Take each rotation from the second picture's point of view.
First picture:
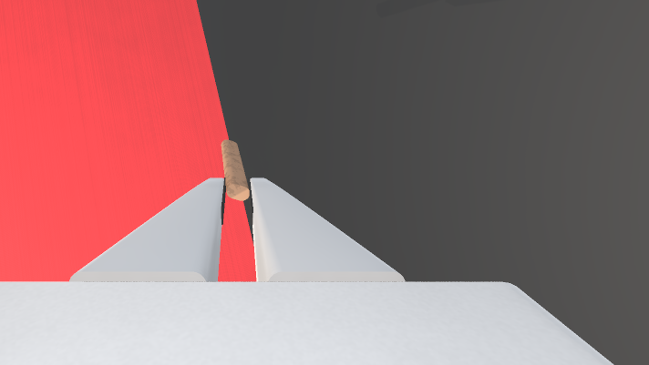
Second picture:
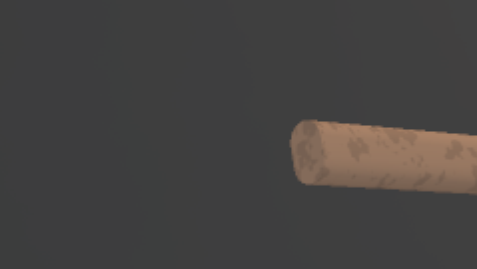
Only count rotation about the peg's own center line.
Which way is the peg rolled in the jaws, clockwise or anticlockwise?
Anticlockwise
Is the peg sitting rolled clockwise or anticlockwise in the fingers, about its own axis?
Anticlockwise
